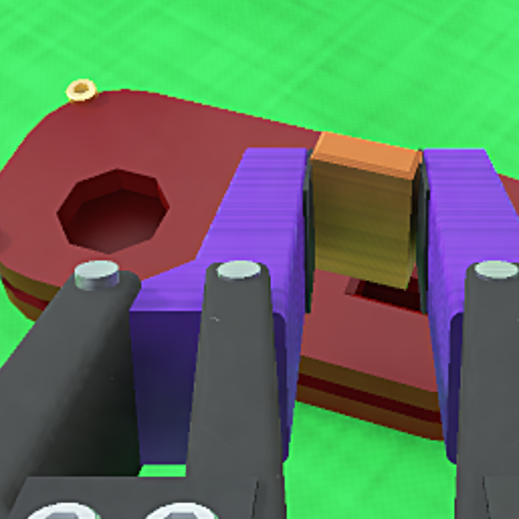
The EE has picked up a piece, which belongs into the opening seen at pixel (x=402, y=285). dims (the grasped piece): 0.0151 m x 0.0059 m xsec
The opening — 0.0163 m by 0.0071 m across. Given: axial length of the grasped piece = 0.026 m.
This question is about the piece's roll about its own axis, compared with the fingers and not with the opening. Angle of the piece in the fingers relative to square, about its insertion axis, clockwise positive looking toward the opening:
+17°
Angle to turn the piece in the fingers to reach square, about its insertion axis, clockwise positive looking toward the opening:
-17°
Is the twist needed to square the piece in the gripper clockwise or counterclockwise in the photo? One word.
counterclockwise
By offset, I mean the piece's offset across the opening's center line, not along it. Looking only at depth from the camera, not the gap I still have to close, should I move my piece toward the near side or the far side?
Toward the far side.
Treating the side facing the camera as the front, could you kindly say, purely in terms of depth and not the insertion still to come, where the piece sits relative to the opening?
In front of it
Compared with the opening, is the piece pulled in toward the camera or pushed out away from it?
Pulled in
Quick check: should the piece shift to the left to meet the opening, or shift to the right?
It should shift to the right.
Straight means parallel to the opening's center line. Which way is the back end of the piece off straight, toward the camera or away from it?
Away from the camera, by 2°.
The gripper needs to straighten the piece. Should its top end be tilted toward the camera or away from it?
toward
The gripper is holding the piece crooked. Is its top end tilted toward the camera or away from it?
away
